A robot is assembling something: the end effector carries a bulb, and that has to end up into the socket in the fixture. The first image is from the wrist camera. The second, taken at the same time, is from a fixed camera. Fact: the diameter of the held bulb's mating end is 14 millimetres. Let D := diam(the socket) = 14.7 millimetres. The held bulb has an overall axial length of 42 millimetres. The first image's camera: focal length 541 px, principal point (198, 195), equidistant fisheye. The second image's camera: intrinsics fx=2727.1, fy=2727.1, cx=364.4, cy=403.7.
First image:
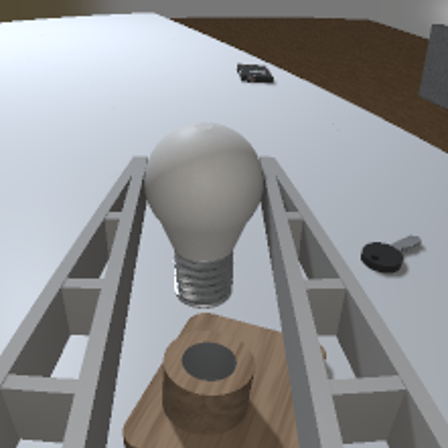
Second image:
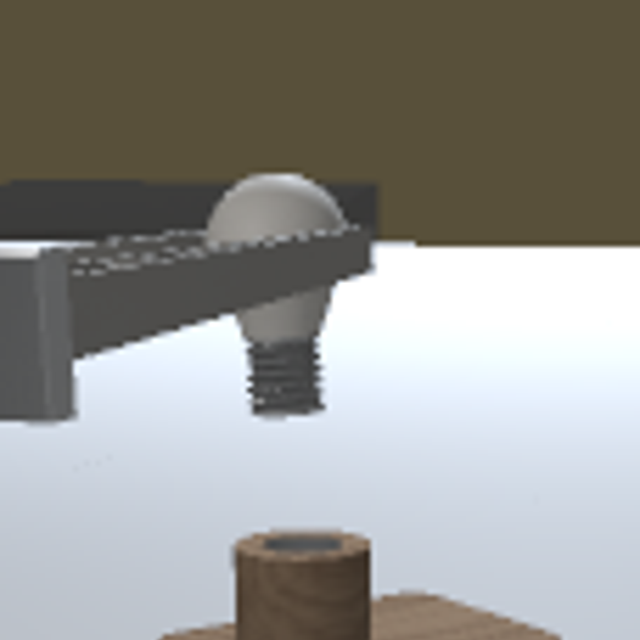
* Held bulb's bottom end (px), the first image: (203, 291)
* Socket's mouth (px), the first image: (209, 361)
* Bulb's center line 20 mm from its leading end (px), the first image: (203, 220)
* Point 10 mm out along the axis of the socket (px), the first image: (212, 334)
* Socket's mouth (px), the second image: (302, 544)
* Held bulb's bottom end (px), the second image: (287, 411)
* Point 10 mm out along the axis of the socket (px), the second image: (302, 489)
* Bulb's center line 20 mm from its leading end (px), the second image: (280, 299)
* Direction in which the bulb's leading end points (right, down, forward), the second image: [0.06, 0.99, 0.14]
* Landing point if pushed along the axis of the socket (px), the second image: (289, 542)
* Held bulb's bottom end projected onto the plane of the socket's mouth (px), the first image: (197, 360)
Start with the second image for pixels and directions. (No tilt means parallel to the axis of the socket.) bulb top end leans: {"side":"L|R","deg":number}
{"side":"L","deg":3}
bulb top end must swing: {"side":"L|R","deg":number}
{"side":"R","deg":3}
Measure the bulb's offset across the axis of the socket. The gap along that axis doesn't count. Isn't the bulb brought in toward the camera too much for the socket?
No
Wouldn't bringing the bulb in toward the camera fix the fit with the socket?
Yes
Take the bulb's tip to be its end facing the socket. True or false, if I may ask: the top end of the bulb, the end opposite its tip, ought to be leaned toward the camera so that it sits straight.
True
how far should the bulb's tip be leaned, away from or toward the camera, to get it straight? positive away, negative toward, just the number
+2°
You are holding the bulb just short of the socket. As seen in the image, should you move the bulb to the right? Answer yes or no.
Yes
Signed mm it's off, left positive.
2.4 mm
